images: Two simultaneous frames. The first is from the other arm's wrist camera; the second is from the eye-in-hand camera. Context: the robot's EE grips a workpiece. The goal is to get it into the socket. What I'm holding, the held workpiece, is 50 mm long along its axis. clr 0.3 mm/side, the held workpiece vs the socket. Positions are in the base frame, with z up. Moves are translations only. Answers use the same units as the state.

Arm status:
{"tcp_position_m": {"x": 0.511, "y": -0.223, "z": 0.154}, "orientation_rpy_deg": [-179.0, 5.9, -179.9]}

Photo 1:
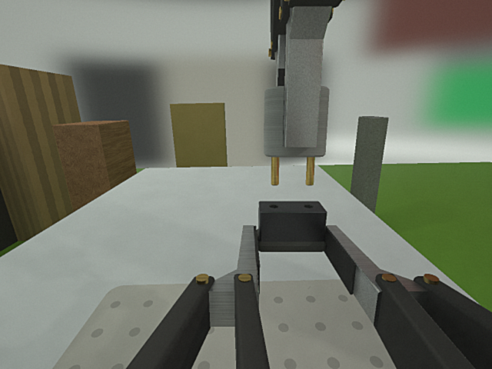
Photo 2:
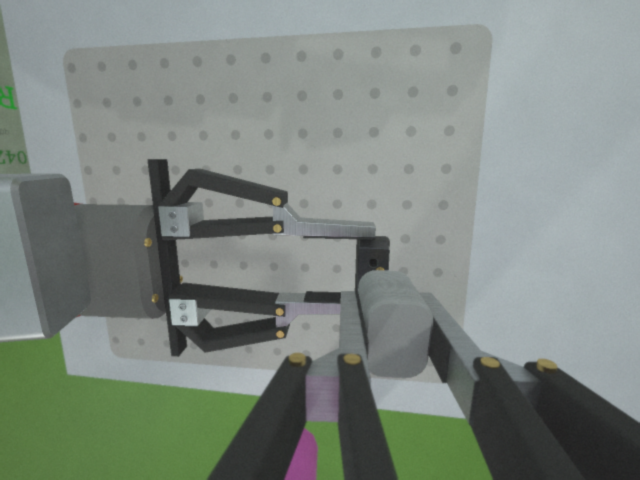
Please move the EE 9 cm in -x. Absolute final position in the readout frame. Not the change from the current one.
{"x": 0.421, "y": -0.223, "z": 0.154}
